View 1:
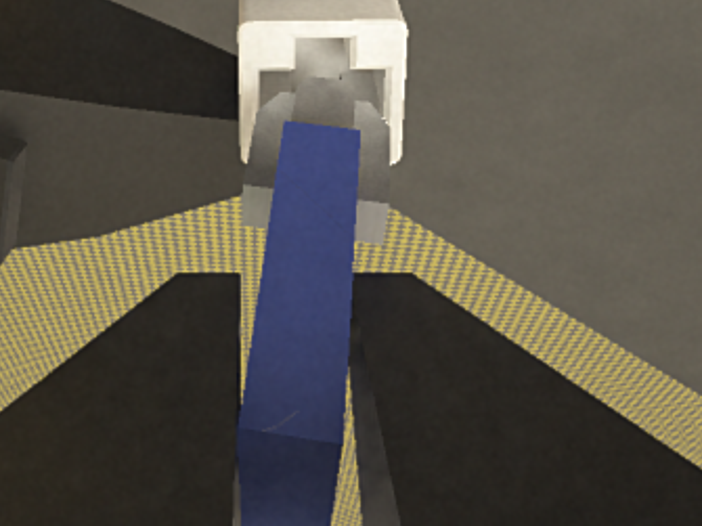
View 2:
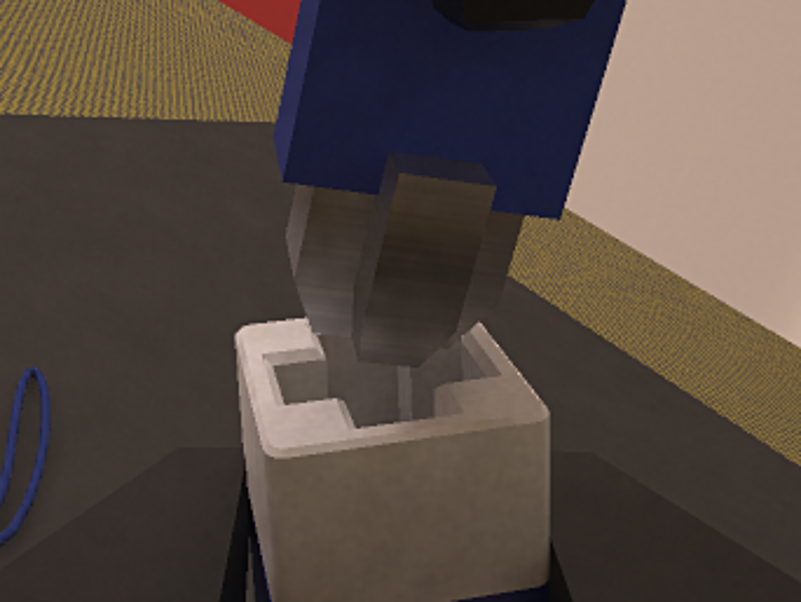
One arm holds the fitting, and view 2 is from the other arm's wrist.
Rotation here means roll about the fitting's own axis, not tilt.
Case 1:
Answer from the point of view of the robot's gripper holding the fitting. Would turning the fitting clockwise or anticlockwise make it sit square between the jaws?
Anticlockwise

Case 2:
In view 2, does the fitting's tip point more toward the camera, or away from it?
Away

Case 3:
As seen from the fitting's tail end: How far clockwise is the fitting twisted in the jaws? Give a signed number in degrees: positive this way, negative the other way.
2.3
